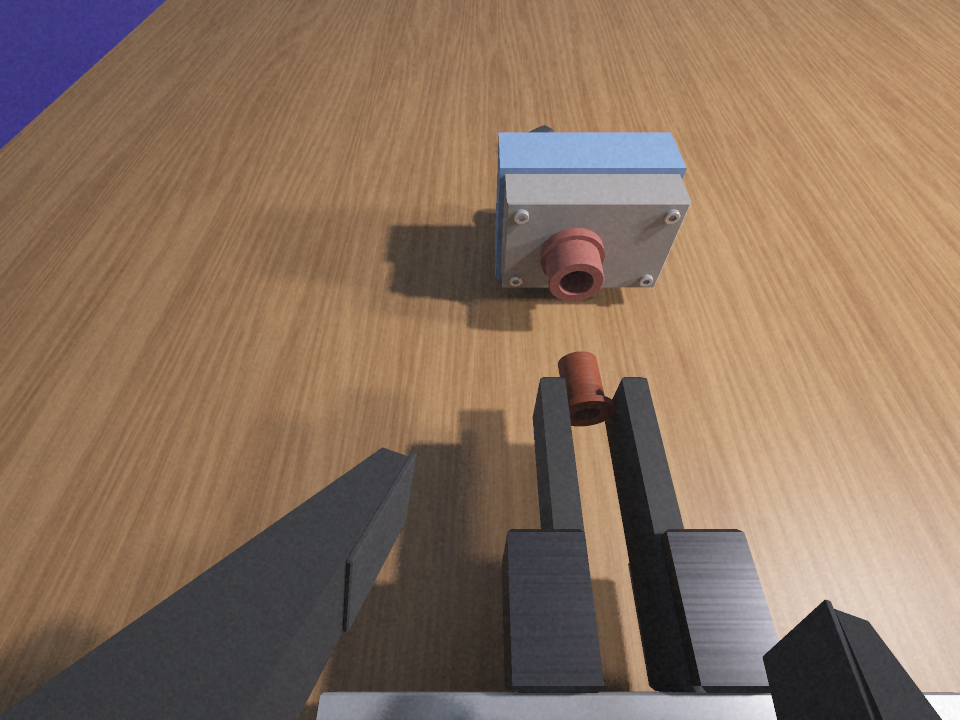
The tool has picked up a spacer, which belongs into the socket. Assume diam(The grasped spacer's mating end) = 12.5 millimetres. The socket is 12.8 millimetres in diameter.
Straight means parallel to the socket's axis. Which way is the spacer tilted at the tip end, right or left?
Left
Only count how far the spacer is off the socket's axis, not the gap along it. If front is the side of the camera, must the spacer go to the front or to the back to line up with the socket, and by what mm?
To the back, 4.2 mm.
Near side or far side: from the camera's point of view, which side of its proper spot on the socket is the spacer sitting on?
Near side
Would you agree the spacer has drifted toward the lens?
Yes
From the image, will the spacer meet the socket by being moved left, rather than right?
No
